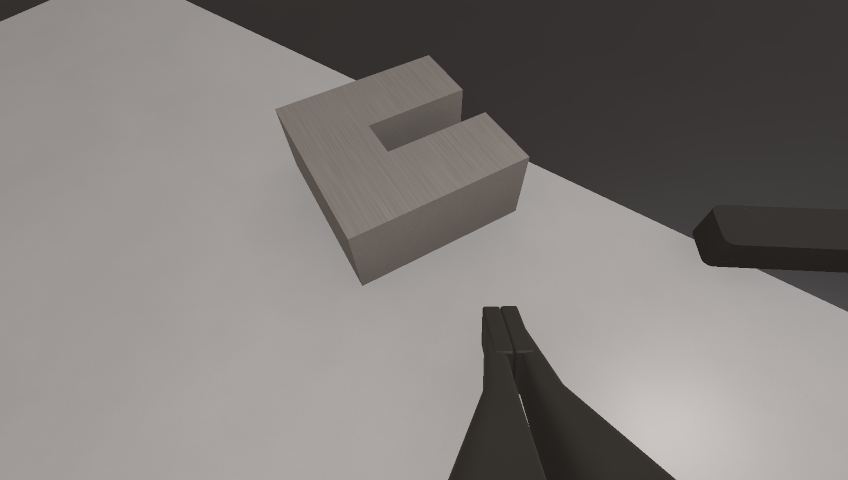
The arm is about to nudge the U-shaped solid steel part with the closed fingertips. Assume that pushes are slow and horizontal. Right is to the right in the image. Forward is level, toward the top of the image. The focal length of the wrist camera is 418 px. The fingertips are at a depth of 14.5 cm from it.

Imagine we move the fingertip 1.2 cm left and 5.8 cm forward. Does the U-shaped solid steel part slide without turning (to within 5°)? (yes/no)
no

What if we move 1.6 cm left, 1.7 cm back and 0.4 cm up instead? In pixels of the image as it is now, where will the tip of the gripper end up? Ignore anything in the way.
[455, 371]

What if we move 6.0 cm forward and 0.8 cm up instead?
[486, 180]
